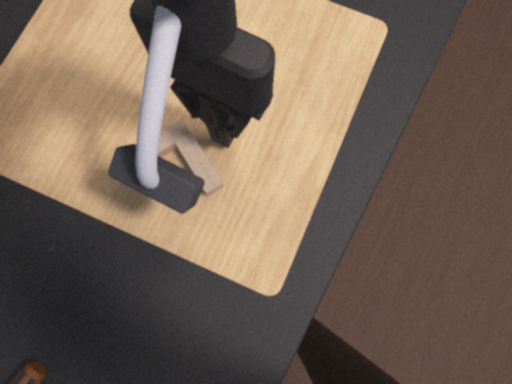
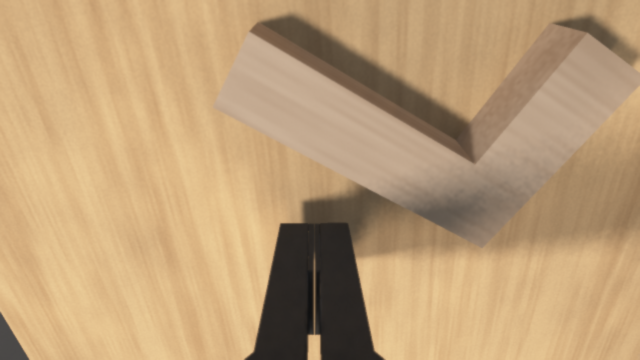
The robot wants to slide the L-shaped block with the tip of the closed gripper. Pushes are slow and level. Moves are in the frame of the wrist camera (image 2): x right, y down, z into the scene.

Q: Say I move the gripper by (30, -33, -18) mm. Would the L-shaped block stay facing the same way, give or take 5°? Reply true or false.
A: true
